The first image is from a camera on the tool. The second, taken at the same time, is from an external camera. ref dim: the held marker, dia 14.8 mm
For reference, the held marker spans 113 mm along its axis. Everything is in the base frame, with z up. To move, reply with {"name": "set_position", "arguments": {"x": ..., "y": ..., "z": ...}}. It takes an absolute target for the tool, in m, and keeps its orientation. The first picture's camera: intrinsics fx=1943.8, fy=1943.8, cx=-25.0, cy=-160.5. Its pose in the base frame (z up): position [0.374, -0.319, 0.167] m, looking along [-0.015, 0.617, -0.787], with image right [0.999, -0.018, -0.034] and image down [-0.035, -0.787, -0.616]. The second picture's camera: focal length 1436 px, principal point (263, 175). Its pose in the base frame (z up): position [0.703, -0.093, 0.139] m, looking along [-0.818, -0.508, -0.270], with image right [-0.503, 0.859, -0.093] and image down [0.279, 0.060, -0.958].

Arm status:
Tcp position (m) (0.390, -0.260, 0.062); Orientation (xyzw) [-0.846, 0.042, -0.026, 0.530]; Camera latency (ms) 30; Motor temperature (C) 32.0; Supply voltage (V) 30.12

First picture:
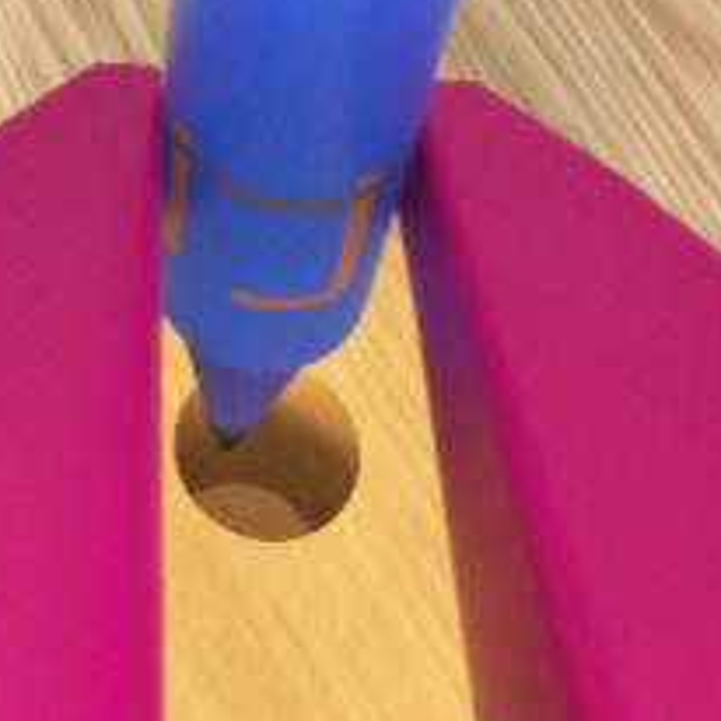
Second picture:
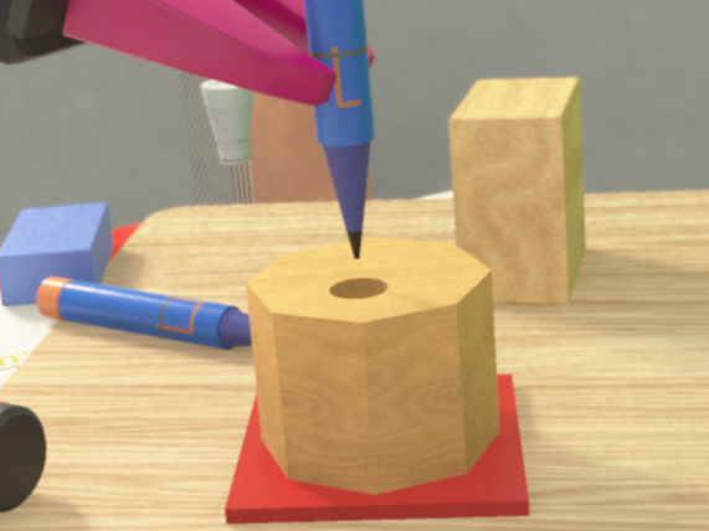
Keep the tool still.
{"name": "set_position", "arguments": {"x": 0.390, "y": -0.260, "z": 0.062}}

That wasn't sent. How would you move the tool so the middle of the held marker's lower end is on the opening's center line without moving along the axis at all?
{"name": "set_position", "arguments": {"x": 0.394, "y": -0.258, "z": 0.062}}

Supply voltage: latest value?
30.12 V
